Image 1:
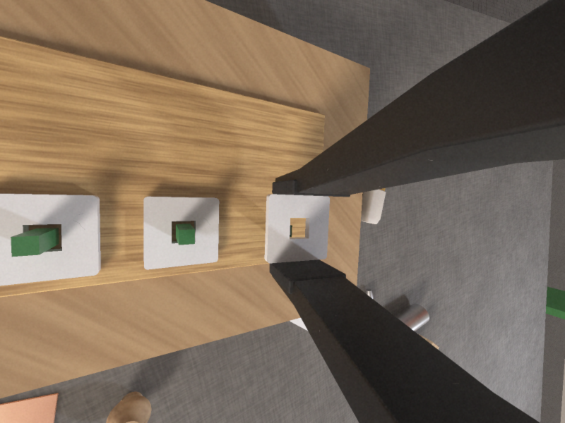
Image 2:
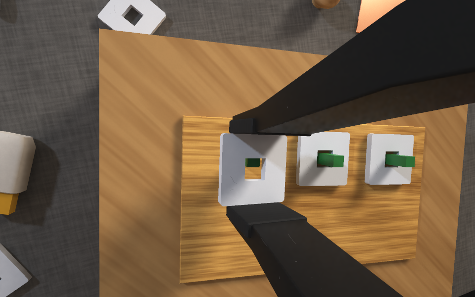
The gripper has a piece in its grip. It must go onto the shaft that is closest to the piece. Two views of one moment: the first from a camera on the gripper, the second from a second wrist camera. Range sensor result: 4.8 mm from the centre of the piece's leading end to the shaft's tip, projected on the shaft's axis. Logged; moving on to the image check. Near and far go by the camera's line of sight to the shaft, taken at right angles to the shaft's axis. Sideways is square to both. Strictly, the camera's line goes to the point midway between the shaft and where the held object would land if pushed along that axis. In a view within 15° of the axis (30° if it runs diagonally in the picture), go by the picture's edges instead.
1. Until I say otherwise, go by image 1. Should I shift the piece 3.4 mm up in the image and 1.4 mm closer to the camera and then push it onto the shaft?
No. That move goes the wrong way. Swing the piece's back end 7 degrees farther from the camera, pivoting on its leading end. Shift the piece 3.4 mm down in the image and 1.4 mm closer to the camera. Then push it straight on.

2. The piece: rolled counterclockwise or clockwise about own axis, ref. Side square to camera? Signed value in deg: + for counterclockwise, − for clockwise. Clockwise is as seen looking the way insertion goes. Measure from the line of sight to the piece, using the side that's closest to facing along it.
19
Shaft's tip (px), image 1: (286, 231)
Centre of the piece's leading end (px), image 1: (296, 227)
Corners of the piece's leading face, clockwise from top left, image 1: (266, 194), (325, 196), (322, 256), (264, 260)
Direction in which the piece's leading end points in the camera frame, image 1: [-0.35, -0.07, 0.93]
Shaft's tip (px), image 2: (253, 160)
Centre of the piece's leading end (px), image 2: (251, 168)
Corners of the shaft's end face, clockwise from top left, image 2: (247, 154), (260, 154), (259, 167), (247, 167)
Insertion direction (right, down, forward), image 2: [-0.23, -0.06, 0.97]
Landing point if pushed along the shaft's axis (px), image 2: (248, 166)
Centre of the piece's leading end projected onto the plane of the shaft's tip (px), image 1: (291, 225)
